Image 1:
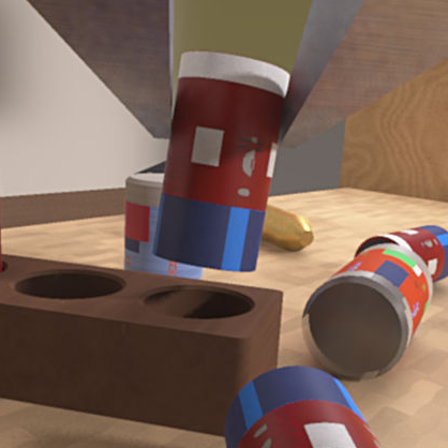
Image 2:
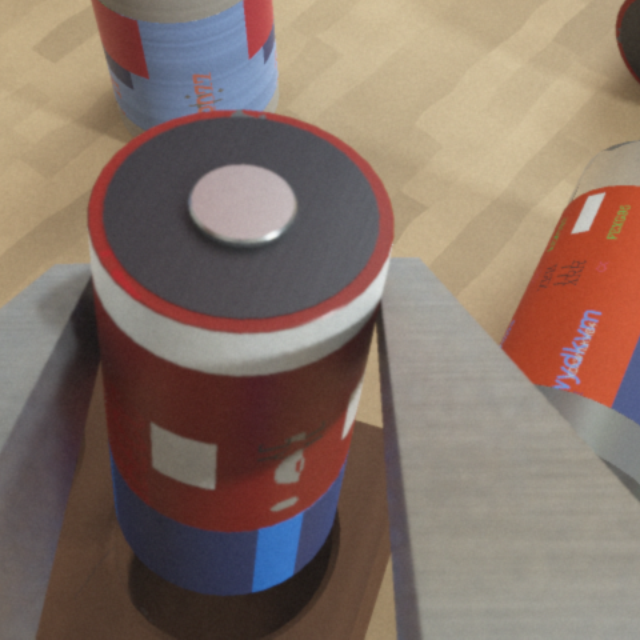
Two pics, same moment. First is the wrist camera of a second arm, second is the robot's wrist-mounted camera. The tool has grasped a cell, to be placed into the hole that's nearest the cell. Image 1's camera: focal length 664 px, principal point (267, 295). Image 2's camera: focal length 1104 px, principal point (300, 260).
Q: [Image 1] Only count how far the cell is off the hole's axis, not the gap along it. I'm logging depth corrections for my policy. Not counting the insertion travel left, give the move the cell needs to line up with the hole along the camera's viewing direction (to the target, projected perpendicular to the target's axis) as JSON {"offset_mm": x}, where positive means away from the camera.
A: {"offset_mm": -1.9}
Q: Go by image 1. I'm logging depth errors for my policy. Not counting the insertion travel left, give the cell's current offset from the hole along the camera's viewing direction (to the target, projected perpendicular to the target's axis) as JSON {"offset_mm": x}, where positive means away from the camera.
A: {"offset_mm": 1.9}
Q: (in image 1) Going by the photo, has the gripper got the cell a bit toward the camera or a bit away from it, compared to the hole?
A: A bit away from the camera, 1.9 mm.
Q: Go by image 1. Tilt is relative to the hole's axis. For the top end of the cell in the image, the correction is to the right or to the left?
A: left
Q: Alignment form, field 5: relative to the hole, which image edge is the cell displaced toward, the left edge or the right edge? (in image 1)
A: Right edge
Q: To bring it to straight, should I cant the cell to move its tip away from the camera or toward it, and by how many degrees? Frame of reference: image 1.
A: Tip away from the camera, 7°
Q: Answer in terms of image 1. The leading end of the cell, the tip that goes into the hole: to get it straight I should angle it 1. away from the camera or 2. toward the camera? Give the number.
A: 1
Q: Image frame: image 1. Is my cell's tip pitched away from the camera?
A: No.
